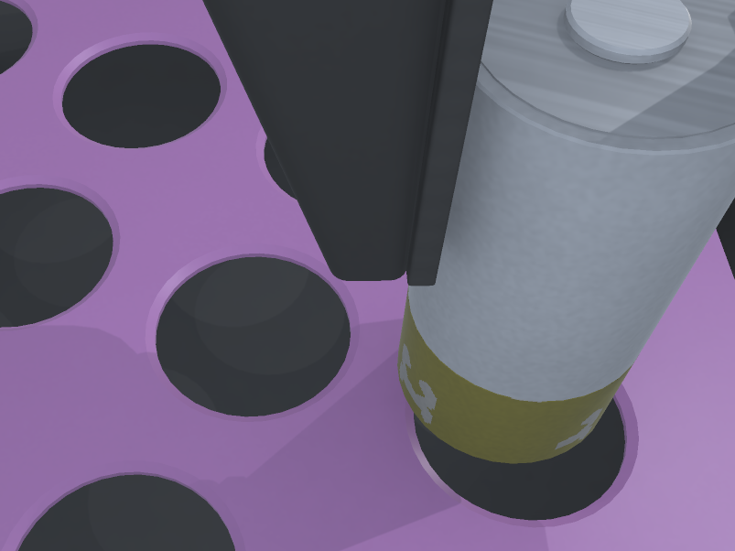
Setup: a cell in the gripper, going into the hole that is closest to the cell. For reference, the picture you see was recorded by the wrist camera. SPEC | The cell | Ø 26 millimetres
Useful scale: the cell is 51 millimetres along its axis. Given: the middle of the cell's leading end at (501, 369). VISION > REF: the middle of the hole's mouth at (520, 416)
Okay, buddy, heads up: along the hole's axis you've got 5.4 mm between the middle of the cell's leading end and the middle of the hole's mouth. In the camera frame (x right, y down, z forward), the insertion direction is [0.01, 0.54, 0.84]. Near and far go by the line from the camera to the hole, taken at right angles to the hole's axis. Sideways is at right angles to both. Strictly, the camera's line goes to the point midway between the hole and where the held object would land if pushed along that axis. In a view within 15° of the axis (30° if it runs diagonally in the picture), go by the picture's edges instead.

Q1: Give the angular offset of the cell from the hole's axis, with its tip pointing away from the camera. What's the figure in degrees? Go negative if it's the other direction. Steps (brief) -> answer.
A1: Tip at (501, 369)
50 mm back along its center line: (624, 27)
If it were straight, that would be at (628, 27)
The difference has a component of 1.2 px towards the camera
At about 8.36 px/mm, that's 1.2 / 8.36 = 0.1 mm
Its tail end leans asin(0.1 / 50) = 0° that way
=> 0
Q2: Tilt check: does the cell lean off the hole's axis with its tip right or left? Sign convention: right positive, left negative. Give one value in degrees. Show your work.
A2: Tip at (501, 369)
50 mm back along its center line: (624, 27)
If it were straight, that would be at (628, 27)
The difference has a component of 3.7 px left
At about 13.71 px/mm, that's 3.7 / 13.71 = 0.3 mm
Its tail end leans asin(0.3 / 50) = 0° that way
=> 0
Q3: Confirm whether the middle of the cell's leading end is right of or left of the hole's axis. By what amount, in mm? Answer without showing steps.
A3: 4.4 mm left
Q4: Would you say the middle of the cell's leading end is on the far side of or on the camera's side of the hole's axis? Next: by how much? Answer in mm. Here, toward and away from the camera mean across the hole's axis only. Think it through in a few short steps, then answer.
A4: Tip at (501, 369), hole at (520, 416)
Gap along the axis ≈ 5.4 mm
Pushed straight in, it lands at (493, 390)
Its miss has a component of 14.1 px away from the camera
Scale that way ≈ 6.61 px/mm
Offset = 14.1 / 6.61 = 2.1 mm
=> 2.1 mm to the far side
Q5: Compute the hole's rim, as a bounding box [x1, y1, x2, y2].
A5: [414, 329, 628, 517]
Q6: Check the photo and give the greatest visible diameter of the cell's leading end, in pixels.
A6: 213
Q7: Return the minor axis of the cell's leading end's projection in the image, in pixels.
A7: 173
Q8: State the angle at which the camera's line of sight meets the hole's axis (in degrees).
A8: 31
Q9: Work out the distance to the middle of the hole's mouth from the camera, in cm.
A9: 11.2 cm
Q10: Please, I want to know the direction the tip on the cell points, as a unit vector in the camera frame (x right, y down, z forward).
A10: [0.02, 0.54, 0.84]
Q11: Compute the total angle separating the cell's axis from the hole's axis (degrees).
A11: 0
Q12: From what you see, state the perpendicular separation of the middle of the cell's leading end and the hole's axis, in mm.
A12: 4.9
